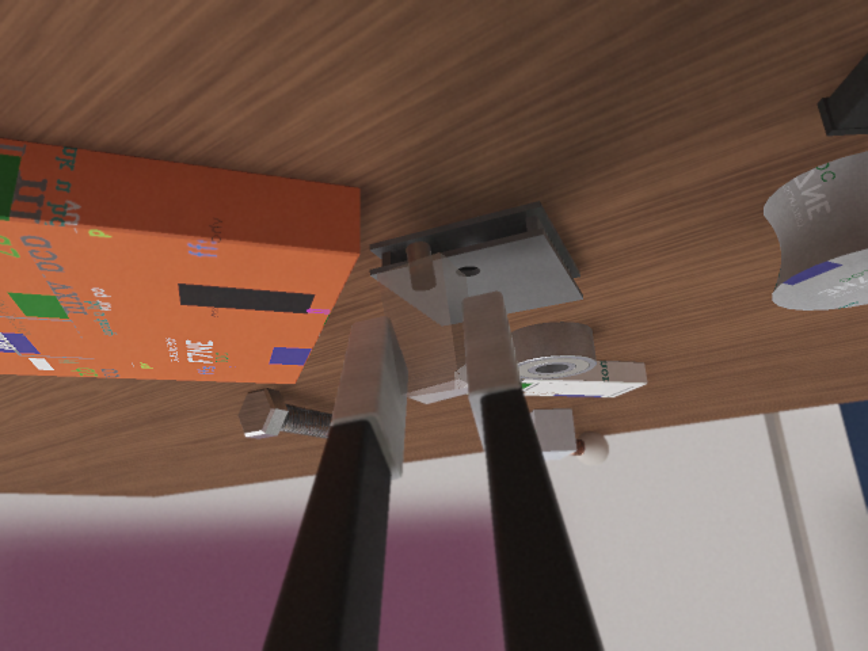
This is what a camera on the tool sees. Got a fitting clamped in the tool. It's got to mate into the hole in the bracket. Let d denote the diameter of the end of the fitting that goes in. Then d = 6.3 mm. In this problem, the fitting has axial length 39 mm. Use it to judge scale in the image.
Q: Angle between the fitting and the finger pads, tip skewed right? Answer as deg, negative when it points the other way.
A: 0
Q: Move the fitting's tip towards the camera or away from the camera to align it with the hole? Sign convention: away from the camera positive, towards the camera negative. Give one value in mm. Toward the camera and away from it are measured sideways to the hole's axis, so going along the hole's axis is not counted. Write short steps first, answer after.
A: Tip at [417, 247], hole at [468, 271]
Gap along the axis ≈ 0.8 mm
Pushed straight in, it lands at [417, 244]
Its miss has a component of 29.7 px towards the camera
Scale that way ≈ 1.58 px/mm
Offset = 29.7 / 1.58 = 18.8 mm
Final answer: 18.8
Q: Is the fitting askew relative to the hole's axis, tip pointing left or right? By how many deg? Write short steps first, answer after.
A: Tip at [417, 247]
30 mm back along its center line: [435, 356]
If it were straight, that would be at [422, 358]
The difference has a component of 13.5 px right
At about 4.13 px/mm, that's 13.5 / 4.13 = 3.3 mm
Its back end leans asin(3.3 / 30) = 6° that way, so its tip points left
Final answer: left, 6°
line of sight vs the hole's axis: 66°
